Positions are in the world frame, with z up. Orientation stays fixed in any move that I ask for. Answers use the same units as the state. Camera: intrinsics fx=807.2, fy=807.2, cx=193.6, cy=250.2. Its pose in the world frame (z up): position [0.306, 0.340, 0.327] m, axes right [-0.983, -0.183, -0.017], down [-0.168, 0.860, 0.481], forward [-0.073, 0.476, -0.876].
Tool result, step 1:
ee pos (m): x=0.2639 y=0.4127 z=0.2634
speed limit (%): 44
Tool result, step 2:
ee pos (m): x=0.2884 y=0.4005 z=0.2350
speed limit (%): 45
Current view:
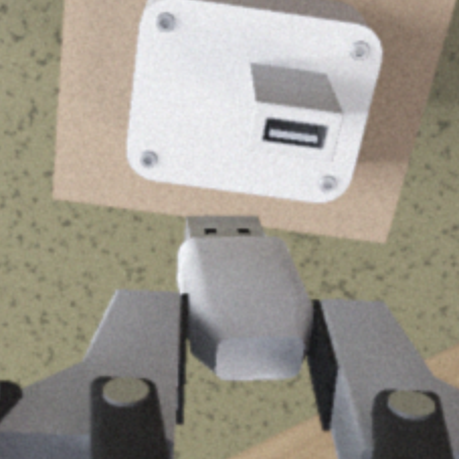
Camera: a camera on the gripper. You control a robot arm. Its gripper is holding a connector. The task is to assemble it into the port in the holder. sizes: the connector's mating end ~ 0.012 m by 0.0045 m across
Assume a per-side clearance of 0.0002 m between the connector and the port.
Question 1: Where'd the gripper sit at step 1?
x=0.2639 y=0.4127 z=0.2634
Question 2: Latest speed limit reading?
45%
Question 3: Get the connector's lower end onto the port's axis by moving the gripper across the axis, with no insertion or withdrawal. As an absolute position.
x=0.2744 y=0.3939 z=0.2350
